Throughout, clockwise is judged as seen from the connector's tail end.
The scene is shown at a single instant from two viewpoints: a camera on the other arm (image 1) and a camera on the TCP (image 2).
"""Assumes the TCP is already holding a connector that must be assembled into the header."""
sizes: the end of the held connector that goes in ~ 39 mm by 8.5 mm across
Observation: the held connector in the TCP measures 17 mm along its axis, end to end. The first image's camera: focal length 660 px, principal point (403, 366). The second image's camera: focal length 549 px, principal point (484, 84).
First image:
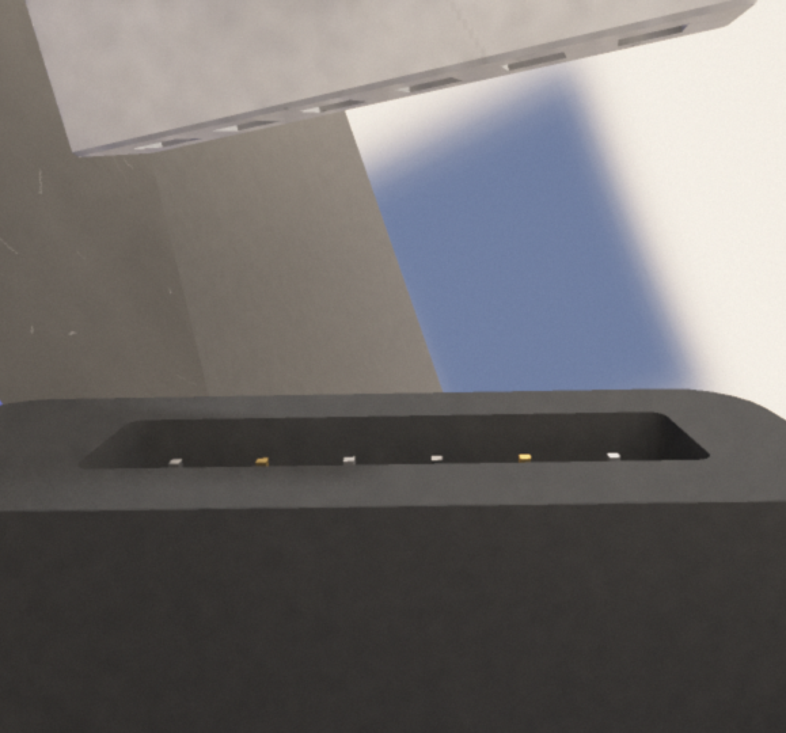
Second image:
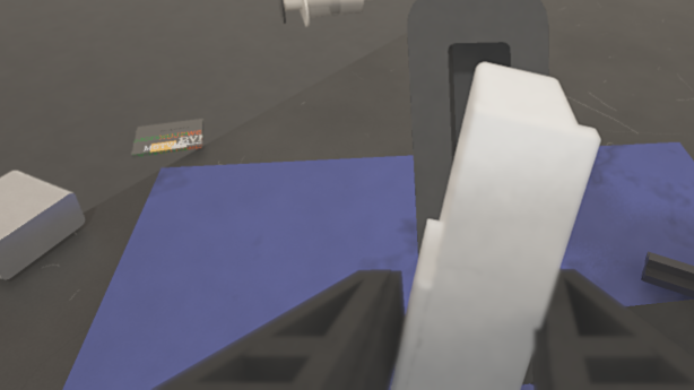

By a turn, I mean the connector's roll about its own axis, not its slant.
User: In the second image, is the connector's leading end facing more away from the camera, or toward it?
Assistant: Away

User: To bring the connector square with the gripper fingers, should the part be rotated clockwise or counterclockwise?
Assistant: Counterclockwise
